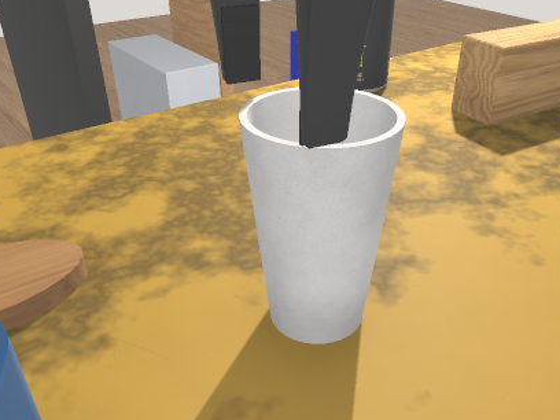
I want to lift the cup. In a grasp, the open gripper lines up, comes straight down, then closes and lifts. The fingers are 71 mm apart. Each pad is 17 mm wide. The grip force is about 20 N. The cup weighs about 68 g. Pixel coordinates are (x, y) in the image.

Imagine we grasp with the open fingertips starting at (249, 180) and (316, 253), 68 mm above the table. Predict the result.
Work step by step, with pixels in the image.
Way in: clear.
The fingers overlap it by 43 mm from their tips.
Width at the pads: 61 mm
Once gripped, the pads press on it about 20° from head-on.
Weight: about 68 g
Center of mass: (318, 226), 23 mm horizontally from the middle of where it's gripped
The pads can hold that.
Answer: It's held firmly, and lifts cleanly.
